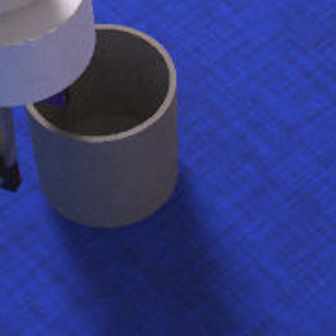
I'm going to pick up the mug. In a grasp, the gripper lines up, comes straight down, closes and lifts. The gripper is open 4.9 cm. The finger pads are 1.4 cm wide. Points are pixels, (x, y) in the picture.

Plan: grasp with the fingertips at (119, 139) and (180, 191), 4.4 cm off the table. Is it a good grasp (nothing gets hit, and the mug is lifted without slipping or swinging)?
Yes.
